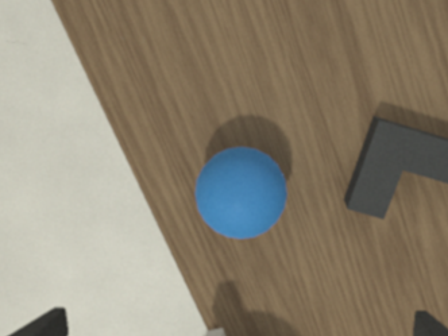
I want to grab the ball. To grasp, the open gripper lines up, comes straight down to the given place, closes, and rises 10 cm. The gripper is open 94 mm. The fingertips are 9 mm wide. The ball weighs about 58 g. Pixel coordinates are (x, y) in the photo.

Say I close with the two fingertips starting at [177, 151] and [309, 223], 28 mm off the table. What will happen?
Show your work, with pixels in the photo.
Way in: clear.
The fingers overlap it by 29 mm from their tips.
Width at the pads: 56 mm
Once gripped, the pads press on it head-on.
Weight: about 58 g
Center of mass: [241, 192], 4 mm horizontally from the middle of where it's gripped
The pads can hold that.
Answer: It's held firmly, and lifts cleanly.
